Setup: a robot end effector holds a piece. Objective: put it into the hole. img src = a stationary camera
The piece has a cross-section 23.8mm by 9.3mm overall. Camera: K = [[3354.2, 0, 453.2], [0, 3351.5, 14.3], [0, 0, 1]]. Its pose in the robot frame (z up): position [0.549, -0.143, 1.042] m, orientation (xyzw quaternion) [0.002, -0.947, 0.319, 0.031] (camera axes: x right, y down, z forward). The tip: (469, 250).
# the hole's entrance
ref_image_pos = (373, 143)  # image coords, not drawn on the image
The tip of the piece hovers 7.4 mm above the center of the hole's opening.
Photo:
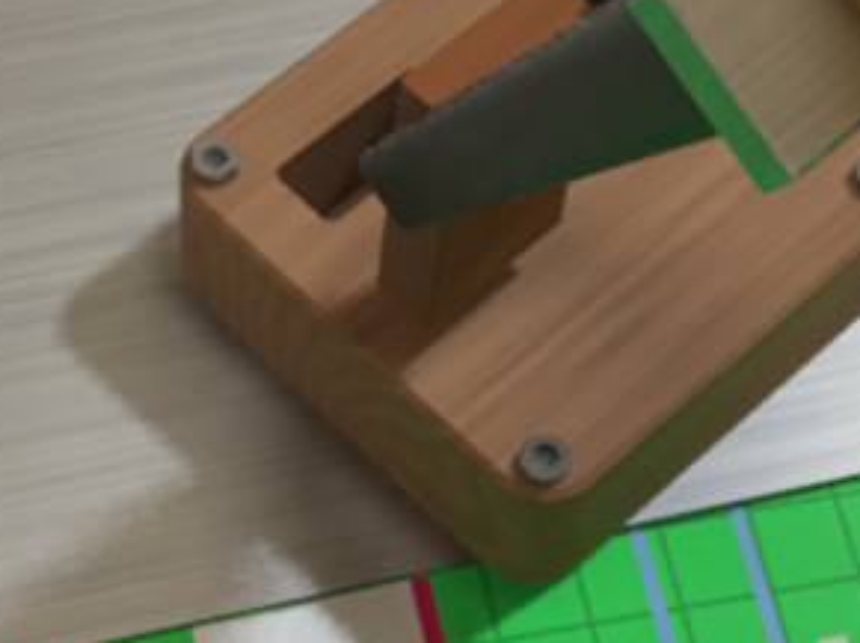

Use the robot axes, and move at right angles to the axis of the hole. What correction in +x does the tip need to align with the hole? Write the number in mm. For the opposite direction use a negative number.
11.5
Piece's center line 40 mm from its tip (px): (501, 55)
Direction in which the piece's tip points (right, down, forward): [-0.09, 0.61, 0.79]

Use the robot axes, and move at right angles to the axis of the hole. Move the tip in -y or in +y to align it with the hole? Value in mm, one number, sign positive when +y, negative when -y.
-20.9

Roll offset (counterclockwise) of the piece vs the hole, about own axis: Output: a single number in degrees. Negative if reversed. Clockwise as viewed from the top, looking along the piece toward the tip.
0
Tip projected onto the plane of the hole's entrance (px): (465, 283)

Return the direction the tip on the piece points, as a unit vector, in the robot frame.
[0.03, 0.00, -1.00]

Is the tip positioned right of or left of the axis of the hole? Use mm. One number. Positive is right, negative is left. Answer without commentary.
13.3

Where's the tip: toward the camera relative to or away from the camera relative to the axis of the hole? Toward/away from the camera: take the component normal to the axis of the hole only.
Toward

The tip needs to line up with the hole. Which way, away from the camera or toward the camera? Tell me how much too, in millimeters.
Away, 19.8 mm

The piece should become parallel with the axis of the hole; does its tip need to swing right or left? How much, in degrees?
Right, 1 degree

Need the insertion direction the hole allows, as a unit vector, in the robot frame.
[0.00, 0.00, -1.00]
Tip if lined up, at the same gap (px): (375, 109)
